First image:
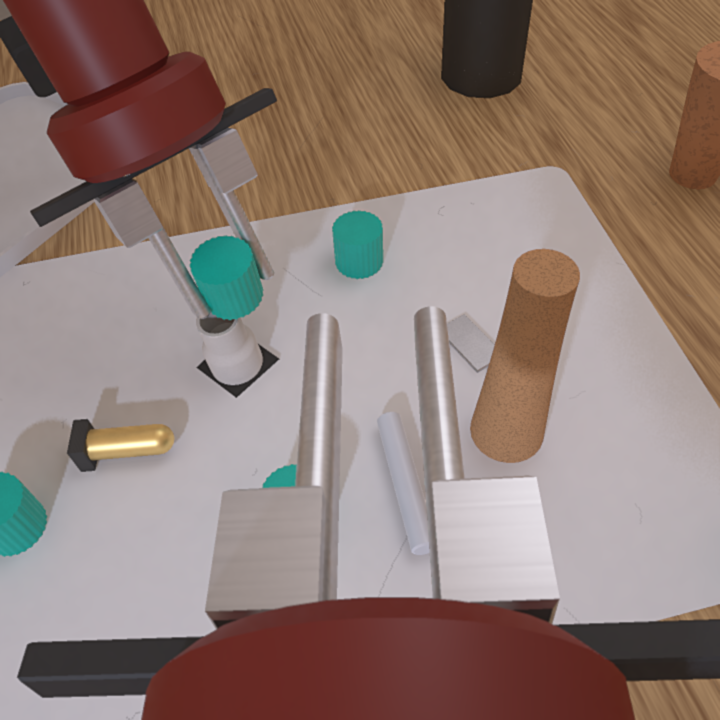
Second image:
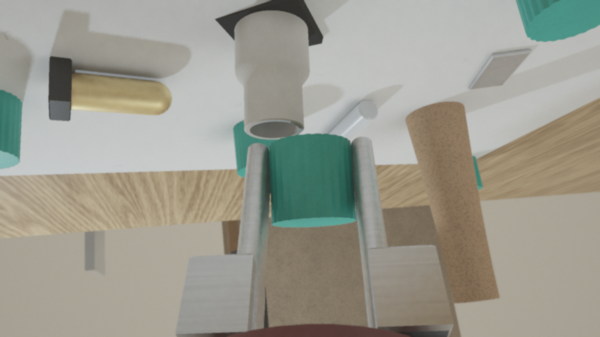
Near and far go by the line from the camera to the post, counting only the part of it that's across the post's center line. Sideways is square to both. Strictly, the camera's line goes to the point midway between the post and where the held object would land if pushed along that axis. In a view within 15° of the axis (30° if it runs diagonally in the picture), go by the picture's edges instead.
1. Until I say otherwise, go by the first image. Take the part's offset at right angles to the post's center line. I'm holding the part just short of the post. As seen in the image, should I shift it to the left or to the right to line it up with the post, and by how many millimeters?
To the left, 11.6 mm

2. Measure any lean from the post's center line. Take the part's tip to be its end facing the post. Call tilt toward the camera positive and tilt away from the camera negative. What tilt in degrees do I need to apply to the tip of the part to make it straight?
+2°

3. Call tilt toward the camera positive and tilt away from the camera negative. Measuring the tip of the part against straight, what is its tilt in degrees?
-2°

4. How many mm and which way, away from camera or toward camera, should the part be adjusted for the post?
3.8 mm toward the camera.

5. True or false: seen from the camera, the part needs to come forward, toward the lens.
True

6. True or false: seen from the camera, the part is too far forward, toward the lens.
False
